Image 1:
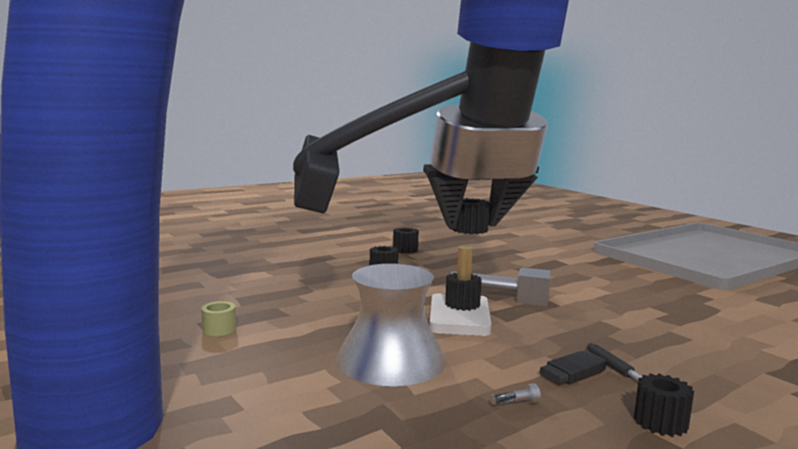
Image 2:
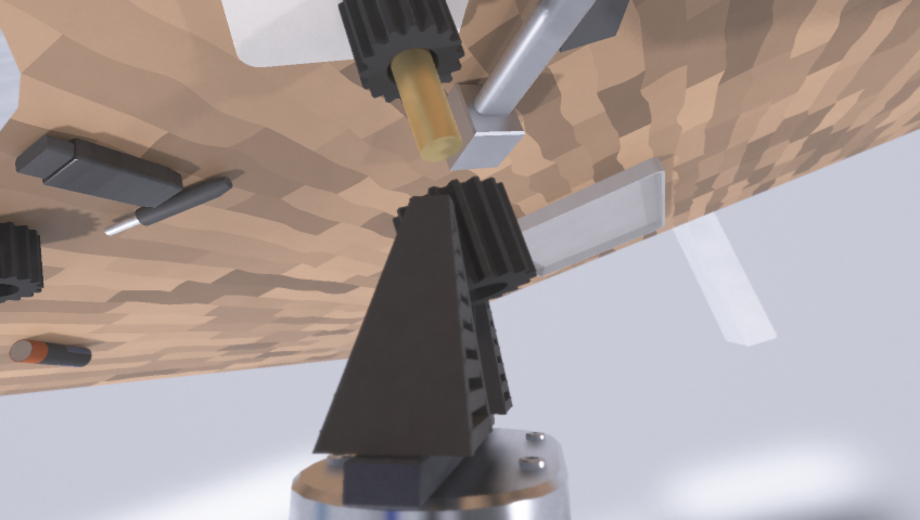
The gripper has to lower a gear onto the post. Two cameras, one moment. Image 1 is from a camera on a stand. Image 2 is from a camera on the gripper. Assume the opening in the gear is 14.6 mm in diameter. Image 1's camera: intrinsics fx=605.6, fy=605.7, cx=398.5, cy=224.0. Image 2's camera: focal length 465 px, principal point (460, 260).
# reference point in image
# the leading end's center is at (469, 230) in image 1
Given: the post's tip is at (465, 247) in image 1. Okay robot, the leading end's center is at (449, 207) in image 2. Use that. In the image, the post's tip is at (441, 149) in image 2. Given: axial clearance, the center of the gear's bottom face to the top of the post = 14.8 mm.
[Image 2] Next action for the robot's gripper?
Move the gear 3 mm right and 2 mm to the near side. Then push it straight on.
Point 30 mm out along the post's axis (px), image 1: (467, 210)
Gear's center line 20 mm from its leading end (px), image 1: (470, 205)
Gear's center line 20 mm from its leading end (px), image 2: (474, 281)
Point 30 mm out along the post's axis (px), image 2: (479, 257)
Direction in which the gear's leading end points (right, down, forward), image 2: [-0.31, -0.91, 0.27]
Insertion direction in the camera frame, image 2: [-0.31, -0.91, 0.26]
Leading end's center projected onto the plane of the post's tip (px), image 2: (431, 156)
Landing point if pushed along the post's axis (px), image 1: (468, 248)
